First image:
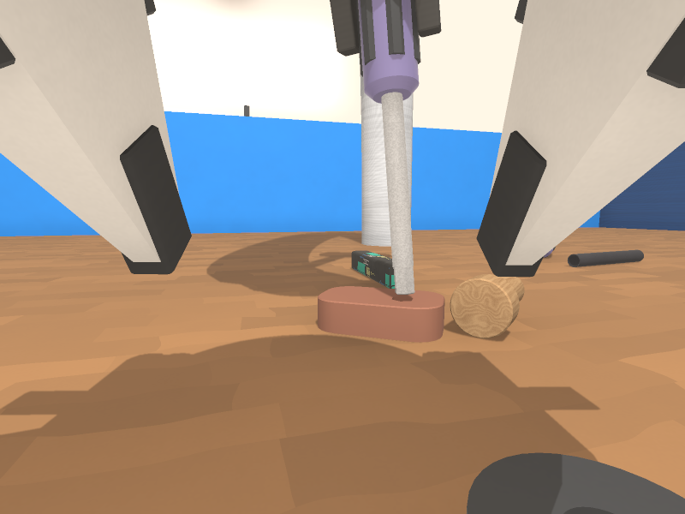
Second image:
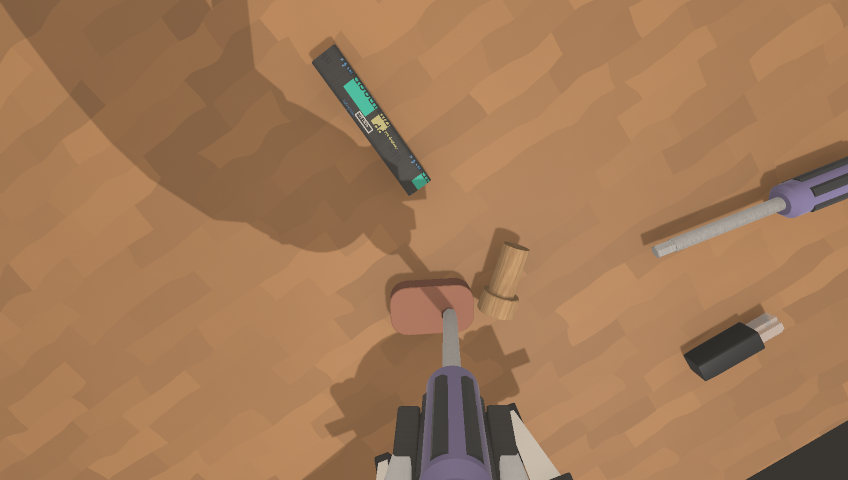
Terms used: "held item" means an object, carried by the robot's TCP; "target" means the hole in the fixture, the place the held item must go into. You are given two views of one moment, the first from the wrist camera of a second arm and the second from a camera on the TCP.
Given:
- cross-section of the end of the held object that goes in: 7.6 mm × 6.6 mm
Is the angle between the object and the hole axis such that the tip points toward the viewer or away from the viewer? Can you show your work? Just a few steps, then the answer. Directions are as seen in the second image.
Tip at (449, 314)
50 mm back along its center line: (451, 357)
If it were straight, that would be at (462, 363)
The difference has a component of 7.5 px toward the viewer
At about 2.05 px/mm, that's 7.5 / 2.05 = 3.7 mm
Its rear end leans asin(3.7 / 50) = 4° that way, so its tip points away from the viewer
Answer: Away
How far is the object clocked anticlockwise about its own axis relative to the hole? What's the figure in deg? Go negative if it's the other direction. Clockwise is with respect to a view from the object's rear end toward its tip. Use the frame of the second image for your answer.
18
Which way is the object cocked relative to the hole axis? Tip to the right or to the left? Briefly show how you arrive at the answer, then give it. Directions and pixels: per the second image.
Tip at (449, 314)
50 mm back along its center line: (451, 357)
If it were straight, that would be at (462, 363)
The difference has a component of 9.3 px to the left
At about 2.3 px/mm, that's 9.3 / 2.3 = 4.0 mm
Its rear end leans asin(4.0 / 50) = 5° that way, so its tip points to the right
Answer: Right
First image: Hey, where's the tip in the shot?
(404, 293)
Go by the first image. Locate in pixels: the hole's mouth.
(402, 298)
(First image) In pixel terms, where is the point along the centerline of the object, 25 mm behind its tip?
(400, 225)
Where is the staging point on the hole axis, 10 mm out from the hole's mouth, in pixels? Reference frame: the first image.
(402, 271)
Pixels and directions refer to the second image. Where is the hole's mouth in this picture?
(448, 314)
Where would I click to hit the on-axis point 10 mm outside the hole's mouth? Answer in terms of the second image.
(450, 322)
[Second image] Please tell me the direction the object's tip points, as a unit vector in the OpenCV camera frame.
[0.05, -0.19, 0.98]
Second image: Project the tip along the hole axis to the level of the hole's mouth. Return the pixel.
(449, 312)
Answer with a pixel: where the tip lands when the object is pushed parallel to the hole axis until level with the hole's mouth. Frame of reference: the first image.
(404, 298)
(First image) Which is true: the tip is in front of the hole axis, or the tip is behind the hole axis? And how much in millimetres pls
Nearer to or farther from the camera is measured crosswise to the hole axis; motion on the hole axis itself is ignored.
Behind, 0.5 mm
